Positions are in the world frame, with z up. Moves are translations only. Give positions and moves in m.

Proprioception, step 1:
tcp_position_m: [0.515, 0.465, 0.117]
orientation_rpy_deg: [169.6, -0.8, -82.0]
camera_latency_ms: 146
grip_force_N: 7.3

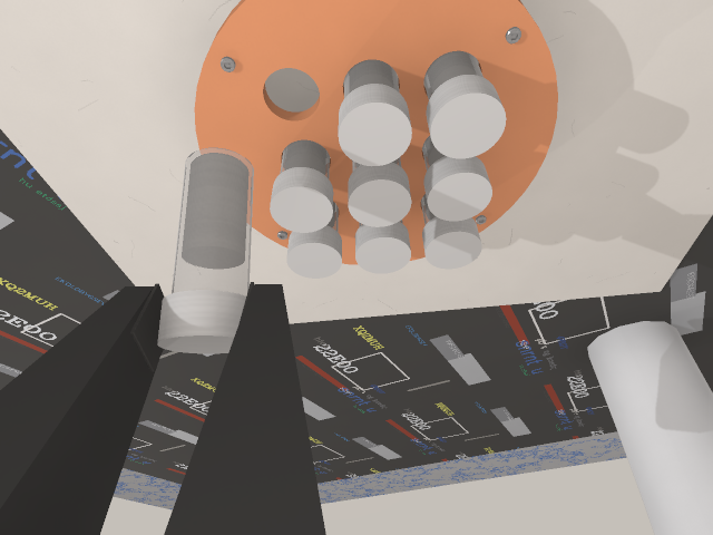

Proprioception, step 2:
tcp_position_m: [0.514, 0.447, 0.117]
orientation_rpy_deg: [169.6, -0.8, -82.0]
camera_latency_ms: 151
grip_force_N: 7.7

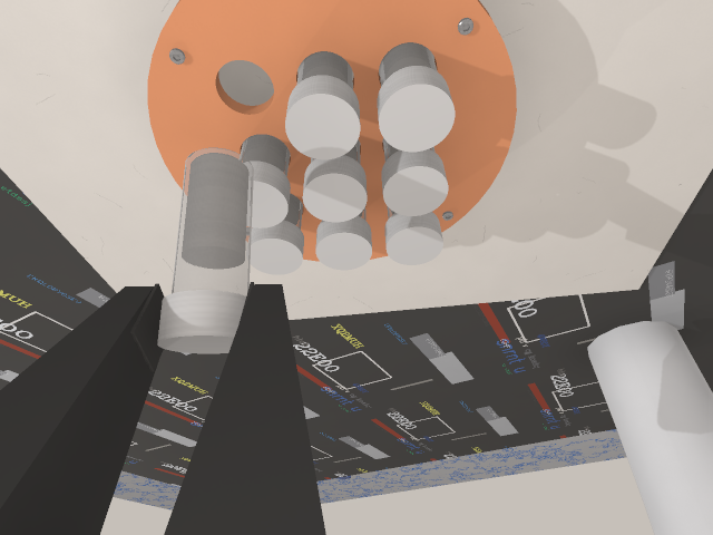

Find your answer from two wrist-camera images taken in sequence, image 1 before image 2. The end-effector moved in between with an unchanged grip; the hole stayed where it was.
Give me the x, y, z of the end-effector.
[0.514, 0.447, 0.117]

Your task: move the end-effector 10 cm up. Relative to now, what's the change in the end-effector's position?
[0.000, 0.000, 0.100]
